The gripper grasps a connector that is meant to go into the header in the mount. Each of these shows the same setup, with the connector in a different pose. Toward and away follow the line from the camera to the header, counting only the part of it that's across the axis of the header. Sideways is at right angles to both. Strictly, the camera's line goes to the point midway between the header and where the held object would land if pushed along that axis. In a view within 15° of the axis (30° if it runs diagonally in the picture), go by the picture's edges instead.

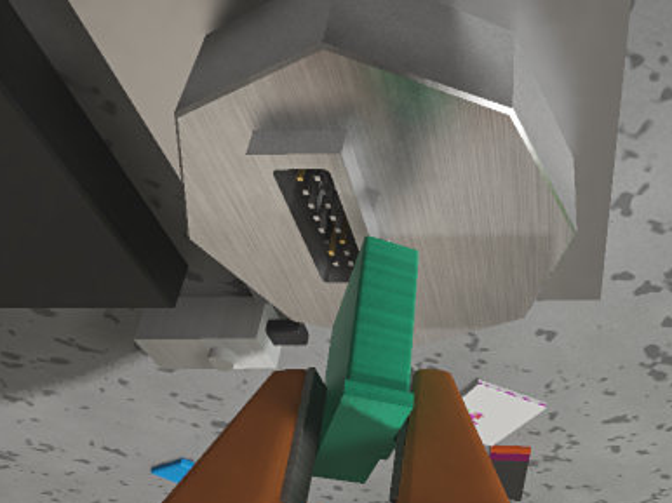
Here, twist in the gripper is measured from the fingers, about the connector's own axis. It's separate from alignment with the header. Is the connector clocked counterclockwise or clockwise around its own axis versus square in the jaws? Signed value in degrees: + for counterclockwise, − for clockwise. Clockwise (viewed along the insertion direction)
-27
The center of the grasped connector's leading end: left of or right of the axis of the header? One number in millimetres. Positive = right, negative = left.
8.1
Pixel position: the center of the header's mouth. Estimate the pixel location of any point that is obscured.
[325, 231]
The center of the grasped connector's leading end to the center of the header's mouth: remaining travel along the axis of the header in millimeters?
9.9 mm

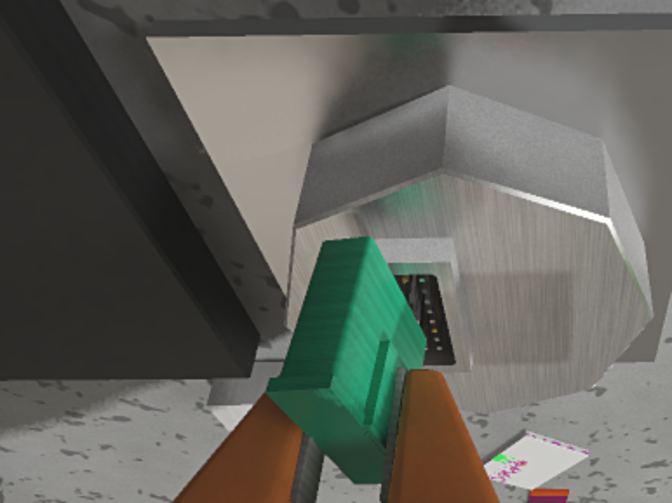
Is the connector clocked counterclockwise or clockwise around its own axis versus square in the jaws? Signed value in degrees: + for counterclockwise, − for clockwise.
10
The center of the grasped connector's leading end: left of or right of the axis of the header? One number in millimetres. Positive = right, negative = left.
-7.0
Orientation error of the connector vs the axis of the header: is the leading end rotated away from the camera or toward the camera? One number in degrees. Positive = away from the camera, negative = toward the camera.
1
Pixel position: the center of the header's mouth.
[422, 324]
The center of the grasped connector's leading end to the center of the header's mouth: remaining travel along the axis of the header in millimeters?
0.8 mm

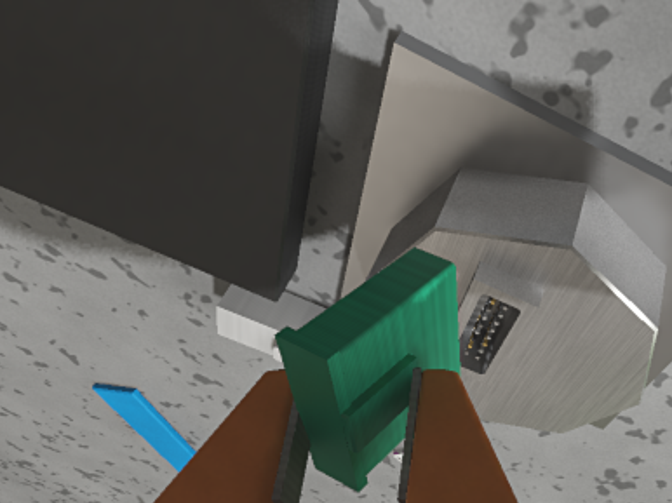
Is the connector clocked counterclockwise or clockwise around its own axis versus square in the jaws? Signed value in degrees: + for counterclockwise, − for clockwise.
-5
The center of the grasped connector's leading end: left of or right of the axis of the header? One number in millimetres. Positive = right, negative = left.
-8.0
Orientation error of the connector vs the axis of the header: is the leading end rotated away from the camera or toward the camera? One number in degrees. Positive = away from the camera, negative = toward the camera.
4
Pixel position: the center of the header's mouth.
[482, 337]
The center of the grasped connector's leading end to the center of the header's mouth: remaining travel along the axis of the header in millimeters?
17.8 mm

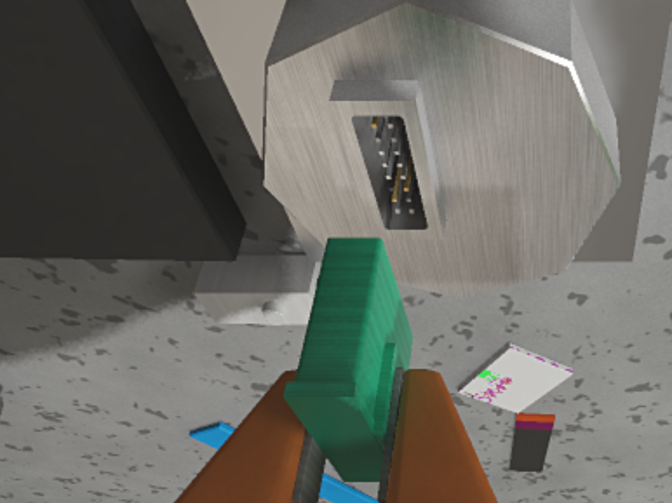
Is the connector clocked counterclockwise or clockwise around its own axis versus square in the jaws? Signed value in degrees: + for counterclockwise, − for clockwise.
0
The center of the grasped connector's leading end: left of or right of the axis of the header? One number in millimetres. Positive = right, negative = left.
0.1
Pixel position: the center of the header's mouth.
[393, 178]
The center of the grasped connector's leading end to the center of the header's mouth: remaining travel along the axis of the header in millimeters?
24.2 mm

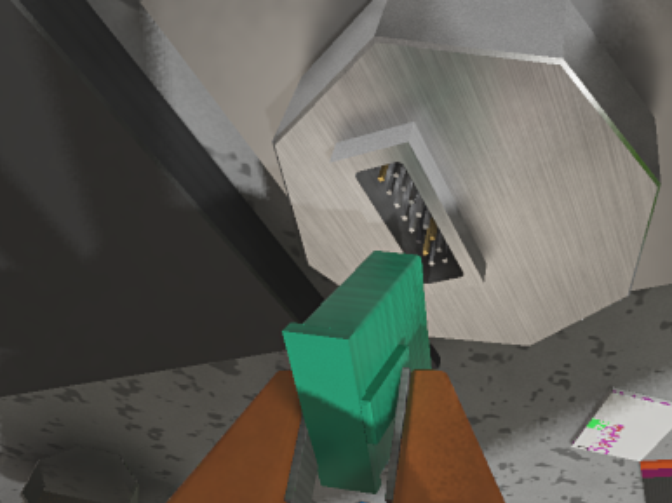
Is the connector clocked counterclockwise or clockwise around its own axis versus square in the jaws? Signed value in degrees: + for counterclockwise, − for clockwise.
-2
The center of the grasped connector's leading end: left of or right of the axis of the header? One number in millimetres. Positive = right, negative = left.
1.7
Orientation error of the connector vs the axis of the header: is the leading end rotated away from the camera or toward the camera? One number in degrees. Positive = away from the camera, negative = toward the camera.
15
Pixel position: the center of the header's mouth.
[413, 228]
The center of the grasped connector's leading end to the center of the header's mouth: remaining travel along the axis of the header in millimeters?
13.9 mm

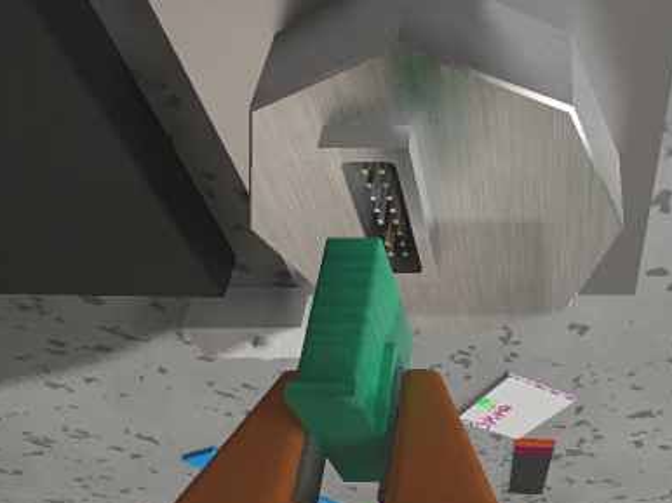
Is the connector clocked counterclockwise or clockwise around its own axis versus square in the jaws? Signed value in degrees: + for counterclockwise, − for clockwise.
0
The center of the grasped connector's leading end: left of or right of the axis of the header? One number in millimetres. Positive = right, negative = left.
0.0
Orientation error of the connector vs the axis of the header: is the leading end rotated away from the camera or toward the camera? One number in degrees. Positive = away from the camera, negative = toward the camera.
0
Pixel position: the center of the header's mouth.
[385, 223]
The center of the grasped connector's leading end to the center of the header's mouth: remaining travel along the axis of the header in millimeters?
13.9 mm

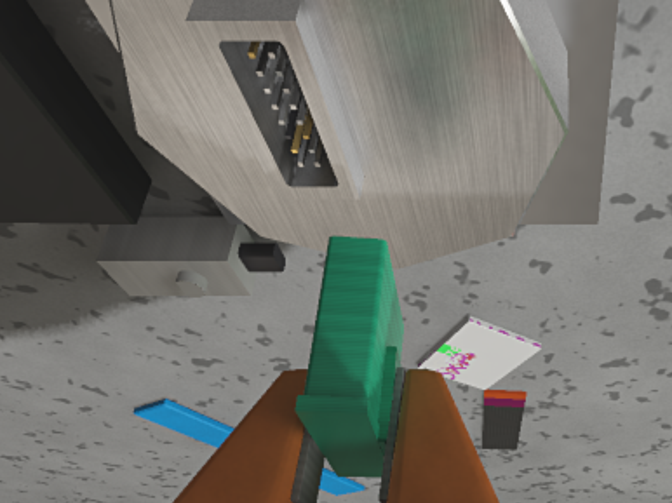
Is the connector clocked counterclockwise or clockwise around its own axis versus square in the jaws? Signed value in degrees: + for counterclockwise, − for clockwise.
-6
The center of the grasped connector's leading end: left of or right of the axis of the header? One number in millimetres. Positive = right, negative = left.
15.0
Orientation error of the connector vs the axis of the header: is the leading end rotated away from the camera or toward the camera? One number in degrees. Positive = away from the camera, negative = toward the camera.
-2
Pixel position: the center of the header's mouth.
[285, 122]
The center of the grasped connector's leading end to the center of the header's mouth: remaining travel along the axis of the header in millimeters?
16.0 mm

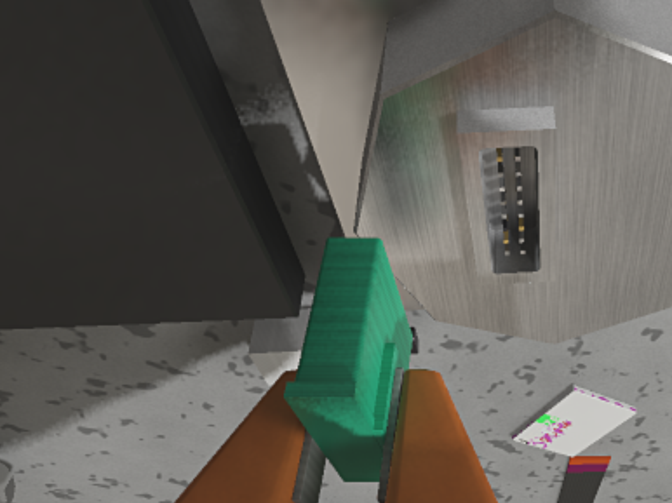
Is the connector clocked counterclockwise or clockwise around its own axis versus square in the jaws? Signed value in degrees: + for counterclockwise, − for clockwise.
0
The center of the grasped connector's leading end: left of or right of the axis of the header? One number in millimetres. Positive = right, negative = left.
-20.0
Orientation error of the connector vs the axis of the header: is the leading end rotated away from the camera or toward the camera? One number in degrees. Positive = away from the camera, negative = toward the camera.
-3
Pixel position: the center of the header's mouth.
[512, 216]
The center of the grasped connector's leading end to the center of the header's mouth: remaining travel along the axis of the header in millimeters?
7.8 mm
